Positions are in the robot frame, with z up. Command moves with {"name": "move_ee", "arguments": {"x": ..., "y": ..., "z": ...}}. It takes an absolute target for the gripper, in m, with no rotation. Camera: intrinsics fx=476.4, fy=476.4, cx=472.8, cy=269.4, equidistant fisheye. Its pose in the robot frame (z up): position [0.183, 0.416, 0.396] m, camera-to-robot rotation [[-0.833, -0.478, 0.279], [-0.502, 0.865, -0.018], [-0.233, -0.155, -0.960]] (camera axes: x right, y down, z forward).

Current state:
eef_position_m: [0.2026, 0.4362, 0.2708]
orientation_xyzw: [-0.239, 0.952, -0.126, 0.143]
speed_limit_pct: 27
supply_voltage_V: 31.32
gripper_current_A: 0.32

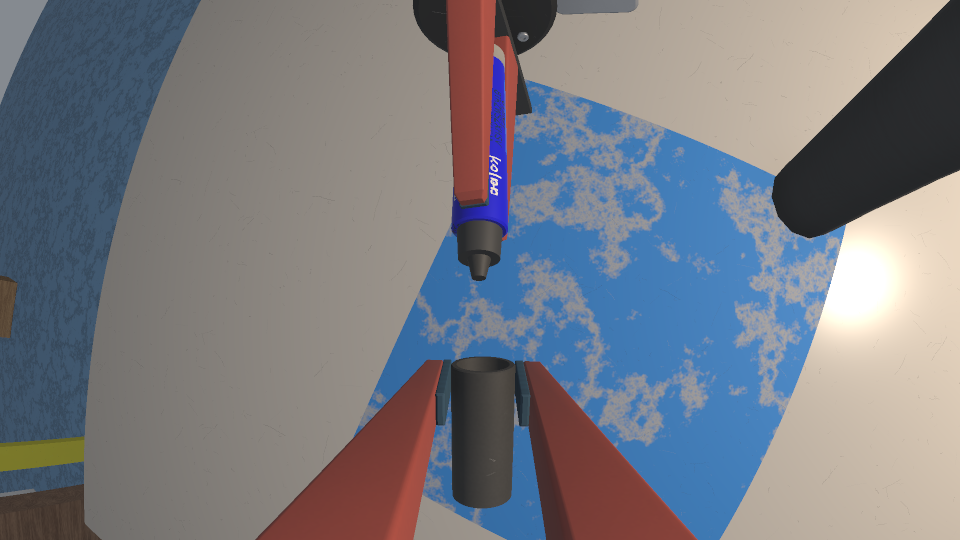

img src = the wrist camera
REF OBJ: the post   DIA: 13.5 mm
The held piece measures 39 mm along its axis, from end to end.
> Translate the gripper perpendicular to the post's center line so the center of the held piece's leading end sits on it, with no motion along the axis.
{"name": "move_ee", "arguments": {"x": 0.2040, "y": 0.4372, "z": 0.2704}}
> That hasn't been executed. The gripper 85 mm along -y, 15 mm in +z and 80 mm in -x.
{"name": "move_ee", "arguments": {"x": 0.1226, "y": 0.3512, "z": 0.2858}}
